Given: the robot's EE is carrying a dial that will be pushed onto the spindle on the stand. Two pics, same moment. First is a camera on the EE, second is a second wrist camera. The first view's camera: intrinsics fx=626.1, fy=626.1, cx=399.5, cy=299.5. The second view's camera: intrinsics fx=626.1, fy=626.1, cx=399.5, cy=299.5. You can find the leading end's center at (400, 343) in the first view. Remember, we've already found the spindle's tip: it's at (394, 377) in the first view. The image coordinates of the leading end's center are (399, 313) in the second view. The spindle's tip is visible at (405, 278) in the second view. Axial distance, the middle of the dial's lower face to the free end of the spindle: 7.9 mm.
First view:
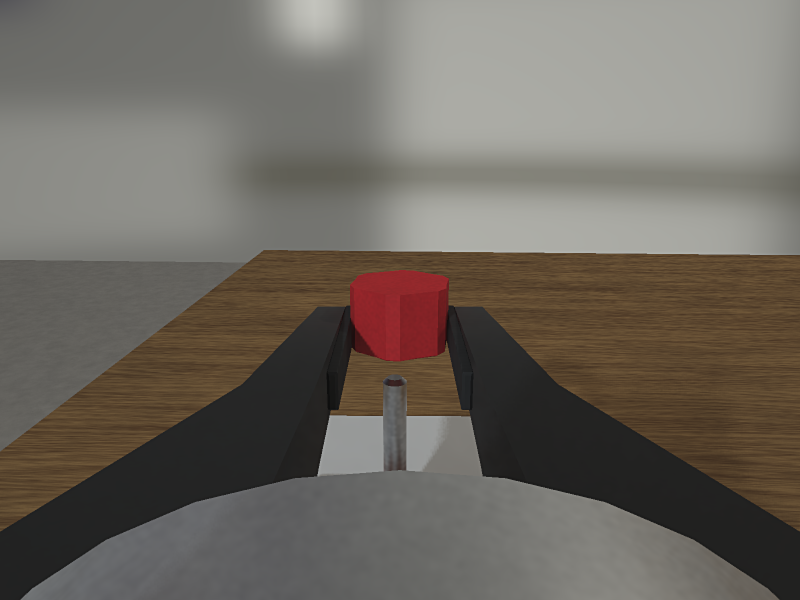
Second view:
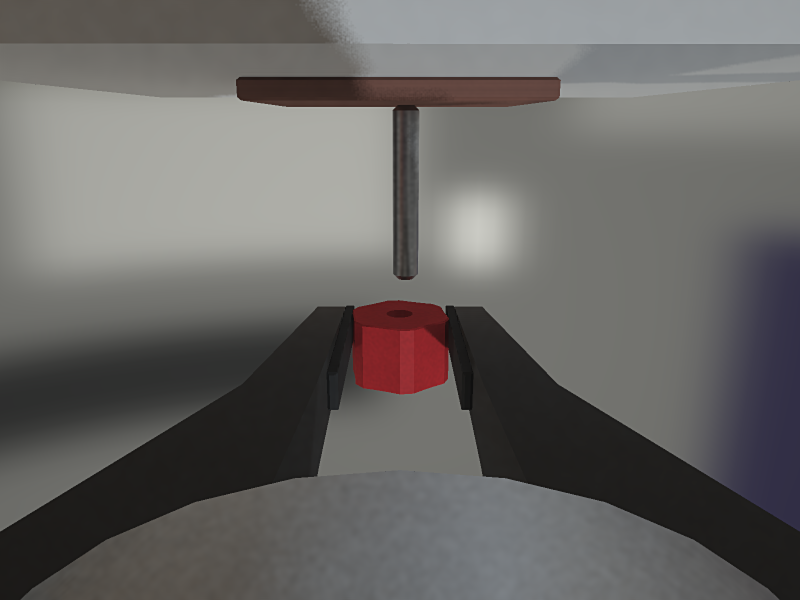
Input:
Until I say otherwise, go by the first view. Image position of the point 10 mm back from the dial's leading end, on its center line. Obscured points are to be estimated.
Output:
(400, 299)
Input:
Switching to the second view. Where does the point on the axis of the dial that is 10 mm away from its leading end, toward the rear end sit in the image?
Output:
(399, 357)
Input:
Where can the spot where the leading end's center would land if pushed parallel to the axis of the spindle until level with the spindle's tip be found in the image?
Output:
(399, 278)
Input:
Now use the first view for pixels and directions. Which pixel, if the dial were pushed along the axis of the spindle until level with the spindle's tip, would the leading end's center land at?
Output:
(400, 377)
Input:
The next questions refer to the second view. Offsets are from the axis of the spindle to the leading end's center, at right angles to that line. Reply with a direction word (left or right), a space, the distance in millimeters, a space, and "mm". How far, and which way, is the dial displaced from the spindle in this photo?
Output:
left 1.2 mm
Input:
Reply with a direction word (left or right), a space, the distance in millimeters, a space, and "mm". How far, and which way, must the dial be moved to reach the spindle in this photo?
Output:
right 1.2 mm
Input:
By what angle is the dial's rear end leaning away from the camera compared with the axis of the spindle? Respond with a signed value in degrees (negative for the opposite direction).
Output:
0
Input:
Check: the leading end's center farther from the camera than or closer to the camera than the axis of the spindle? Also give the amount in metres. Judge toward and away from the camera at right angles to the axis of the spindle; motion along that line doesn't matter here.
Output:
0.0000 m
